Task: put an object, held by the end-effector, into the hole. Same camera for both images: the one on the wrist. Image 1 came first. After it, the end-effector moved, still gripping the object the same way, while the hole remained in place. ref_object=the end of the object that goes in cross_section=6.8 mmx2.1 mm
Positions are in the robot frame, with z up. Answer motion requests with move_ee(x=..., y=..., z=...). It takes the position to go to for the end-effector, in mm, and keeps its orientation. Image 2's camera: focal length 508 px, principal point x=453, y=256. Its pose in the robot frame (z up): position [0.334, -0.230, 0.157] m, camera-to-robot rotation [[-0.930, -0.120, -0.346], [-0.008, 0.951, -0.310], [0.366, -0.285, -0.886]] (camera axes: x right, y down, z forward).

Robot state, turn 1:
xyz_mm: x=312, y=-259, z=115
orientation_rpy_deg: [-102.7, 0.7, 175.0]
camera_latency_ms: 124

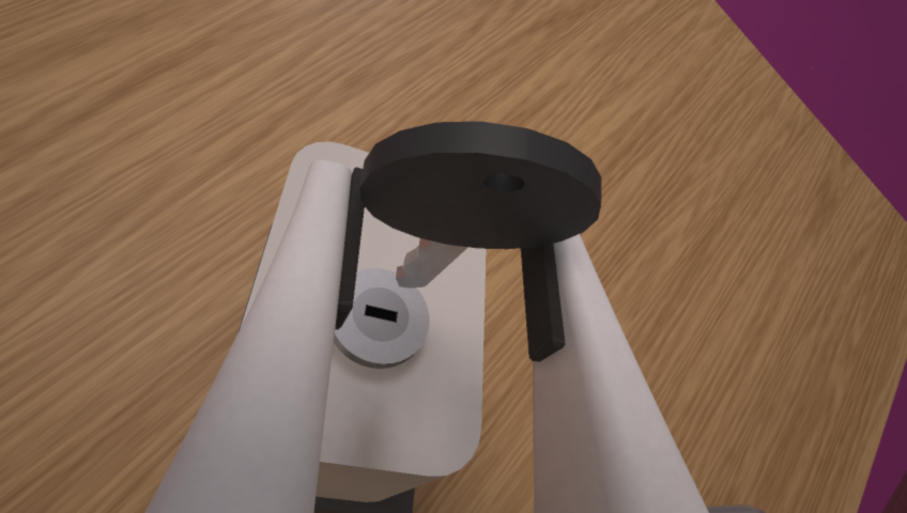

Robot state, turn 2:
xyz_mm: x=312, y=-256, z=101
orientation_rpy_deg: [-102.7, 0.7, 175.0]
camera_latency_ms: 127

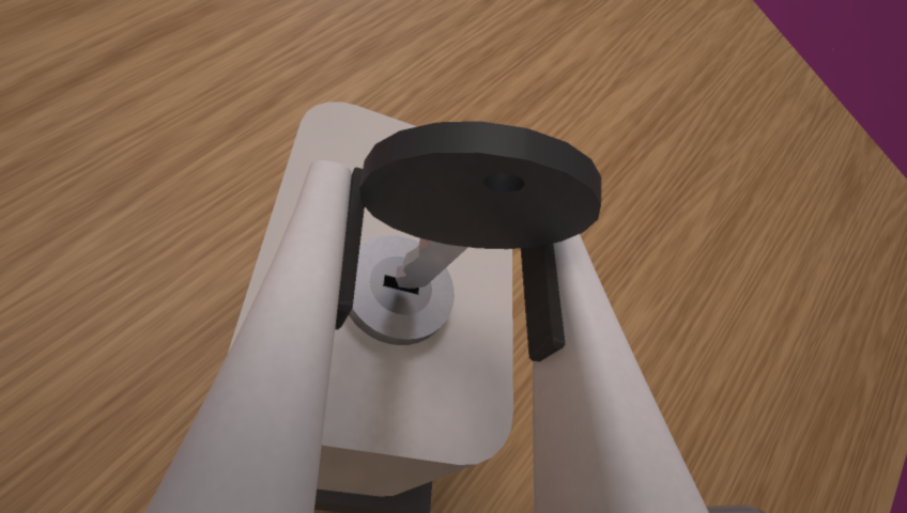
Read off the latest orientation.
[-102.7, 0.7, 175.0]
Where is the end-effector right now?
x=312, y=-256, z=101
